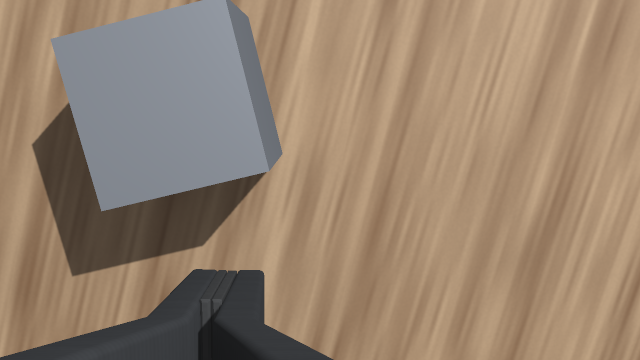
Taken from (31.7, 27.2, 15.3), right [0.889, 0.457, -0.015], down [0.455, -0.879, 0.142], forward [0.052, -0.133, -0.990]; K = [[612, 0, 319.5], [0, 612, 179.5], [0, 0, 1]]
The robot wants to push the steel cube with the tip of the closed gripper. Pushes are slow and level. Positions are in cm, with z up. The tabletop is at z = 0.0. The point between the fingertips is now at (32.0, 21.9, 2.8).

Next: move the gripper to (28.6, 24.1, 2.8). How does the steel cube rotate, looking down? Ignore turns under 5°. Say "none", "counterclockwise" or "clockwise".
clockwise

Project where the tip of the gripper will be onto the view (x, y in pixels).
(129, 160)

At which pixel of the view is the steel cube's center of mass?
(182, 104)

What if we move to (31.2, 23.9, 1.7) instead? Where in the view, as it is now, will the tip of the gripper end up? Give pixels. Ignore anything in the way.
(242, 212)
